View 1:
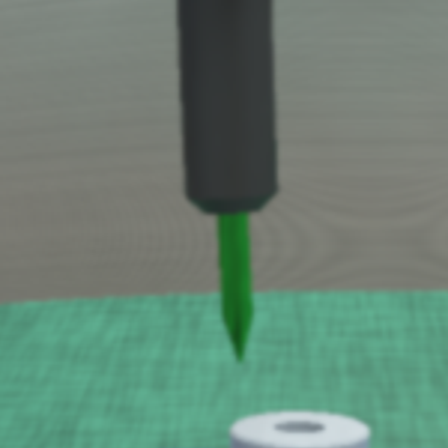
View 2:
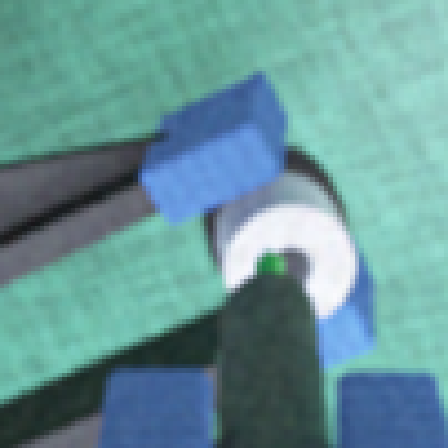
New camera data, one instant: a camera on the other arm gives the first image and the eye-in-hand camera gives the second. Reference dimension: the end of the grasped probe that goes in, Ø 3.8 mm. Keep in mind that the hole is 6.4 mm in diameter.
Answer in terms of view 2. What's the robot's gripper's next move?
Swing the grasped probe's rear end 6° to the right, pivoting on its tip. Move the grasped probe 0.19 cm to the right and 0.70 cm away from the viewer. Then push it straight in.
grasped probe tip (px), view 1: (240, 362)
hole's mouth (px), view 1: (299, 427)
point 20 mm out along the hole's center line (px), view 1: (302, 262)
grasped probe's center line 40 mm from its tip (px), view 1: (225, 22)
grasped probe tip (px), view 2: (267, 248)
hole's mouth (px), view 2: (290, 268)
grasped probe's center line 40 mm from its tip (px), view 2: (271, 401)
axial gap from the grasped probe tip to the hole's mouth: 0.80 cm
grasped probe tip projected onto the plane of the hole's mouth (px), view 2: (260, 226)
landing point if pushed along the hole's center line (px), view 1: (240, 428)
